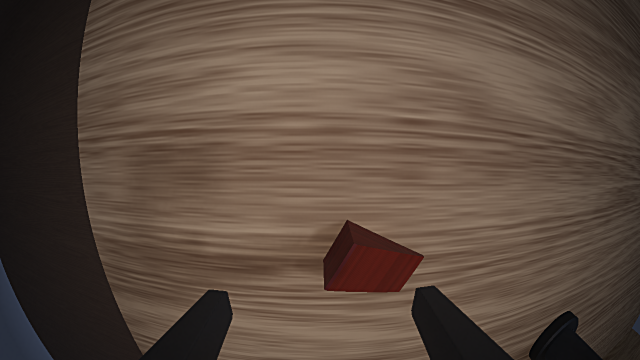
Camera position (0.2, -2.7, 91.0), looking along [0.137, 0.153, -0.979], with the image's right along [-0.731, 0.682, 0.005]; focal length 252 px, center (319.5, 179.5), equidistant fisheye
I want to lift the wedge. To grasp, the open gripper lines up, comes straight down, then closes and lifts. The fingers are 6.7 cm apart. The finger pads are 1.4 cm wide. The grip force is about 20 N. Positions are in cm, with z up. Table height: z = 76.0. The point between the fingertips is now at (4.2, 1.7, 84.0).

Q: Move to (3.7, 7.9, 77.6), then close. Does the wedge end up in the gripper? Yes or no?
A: No

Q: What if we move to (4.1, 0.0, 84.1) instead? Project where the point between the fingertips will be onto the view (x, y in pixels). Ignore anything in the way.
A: (287, 278)

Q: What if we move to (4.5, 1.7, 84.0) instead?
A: (315, 311)

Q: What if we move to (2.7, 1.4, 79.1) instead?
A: (336, 223)

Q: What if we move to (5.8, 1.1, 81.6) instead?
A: (285, 283)

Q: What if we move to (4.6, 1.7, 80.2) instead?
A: (315, 261)

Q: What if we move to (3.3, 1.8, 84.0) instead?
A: (341, 294)

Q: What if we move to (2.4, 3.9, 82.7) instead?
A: (390, 290)

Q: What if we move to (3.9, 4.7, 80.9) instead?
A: (365, 296)
